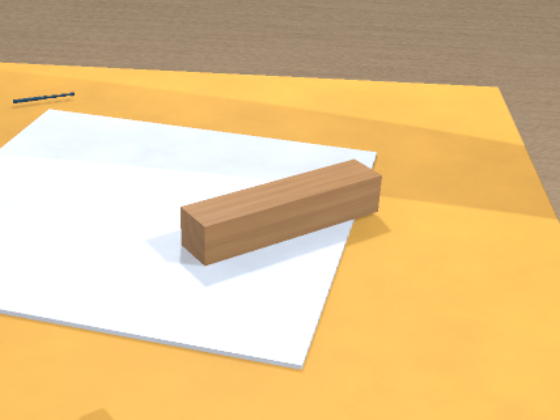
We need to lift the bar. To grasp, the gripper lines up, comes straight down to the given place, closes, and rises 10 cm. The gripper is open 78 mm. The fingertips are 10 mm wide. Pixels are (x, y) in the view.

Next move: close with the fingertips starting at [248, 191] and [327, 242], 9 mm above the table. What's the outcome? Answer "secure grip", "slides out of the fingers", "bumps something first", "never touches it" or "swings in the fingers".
secure grip
